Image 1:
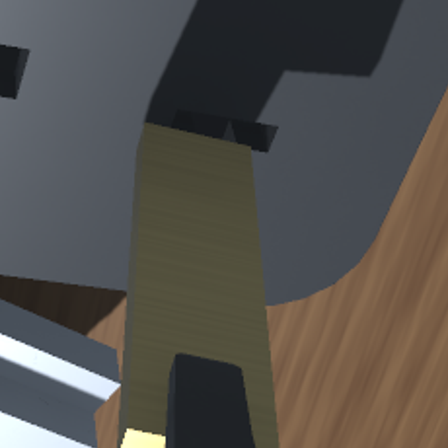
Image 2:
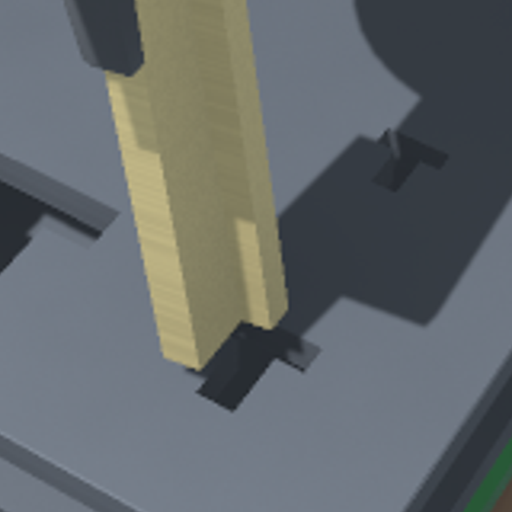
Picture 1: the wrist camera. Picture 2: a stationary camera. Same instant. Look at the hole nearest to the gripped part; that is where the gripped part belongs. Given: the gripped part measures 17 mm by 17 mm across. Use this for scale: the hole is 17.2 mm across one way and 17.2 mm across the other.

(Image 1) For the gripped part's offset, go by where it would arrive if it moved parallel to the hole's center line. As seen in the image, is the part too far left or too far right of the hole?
Too far left
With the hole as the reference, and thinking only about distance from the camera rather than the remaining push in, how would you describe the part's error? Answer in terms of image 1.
Closer to the camera than the target
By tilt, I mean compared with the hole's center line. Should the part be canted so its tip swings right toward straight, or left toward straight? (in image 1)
Left
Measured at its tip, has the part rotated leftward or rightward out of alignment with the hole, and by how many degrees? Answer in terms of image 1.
Rightward, 6°
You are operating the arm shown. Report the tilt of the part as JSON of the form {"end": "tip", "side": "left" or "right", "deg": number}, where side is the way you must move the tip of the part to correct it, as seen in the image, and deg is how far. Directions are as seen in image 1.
{"end": "tip", "side": "left", "deg": 6}
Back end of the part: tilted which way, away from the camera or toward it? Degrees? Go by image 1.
Toward the camera, 9°
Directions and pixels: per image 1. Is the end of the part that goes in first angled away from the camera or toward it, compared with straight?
away
